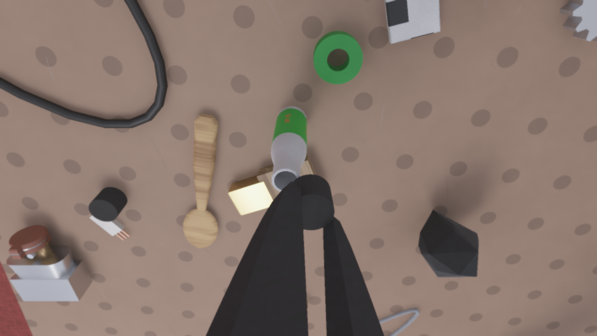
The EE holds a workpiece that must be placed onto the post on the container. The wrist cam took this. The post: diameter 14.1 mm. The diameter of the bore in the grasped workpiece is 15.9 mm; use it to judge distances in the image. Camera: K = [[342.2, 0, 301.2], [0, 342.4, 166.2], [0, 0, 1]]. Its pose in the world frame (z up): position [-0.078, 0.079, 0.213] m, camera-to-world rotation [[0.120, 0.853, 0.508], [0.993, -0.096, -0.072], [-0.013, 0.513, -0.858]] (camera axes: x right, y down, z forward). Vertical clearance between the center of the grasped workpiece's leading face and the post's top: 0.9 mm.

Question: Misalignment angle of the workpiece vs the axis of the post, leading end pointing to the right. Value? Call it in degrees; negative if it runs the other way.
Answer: -3
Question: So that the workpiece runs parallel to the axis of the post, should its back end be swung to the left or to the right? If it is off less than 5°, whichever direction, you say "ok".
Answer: ok
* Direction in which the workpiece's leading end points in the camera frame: [-0.03, -0.51, 0.86]
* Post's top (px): (285, 181)
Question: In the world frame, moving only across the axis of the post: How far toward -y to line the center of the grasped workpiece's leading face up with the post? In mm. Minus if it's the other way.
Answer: +10.9
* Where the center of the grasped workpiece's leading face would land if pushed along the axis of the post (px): (309, 190)
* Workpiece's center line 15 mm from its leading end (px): (311, 210)
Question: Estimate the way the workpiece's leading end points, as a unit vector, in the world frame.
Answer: [-0.01, -0.05, -1.00]
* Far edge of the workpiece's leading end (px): (308, 208)
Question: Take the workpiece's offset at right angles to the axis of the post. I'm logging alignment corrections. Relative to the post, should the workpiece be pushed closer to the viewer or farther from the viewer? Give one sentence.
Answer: It should be pushed closer to the viewer.
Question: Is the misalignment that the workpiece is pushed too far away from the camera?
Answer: Yes
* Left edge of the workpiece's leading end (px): (288, 191)
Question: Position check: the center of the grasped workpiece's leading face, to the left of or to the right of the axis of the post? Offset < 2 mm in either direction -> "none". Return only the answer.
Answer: Right
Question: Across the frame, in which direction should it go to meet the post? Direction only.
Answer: left
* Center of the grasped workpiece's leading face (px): (309, 191)
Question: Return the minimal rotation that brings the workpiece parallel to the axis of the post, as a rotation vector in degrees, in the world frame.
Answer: [3, 0, 0]
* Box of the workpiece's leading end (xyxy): [288, 173, 330, 208]
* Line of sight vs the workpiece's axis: 35°
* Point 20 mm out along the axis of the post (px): (283, 206)
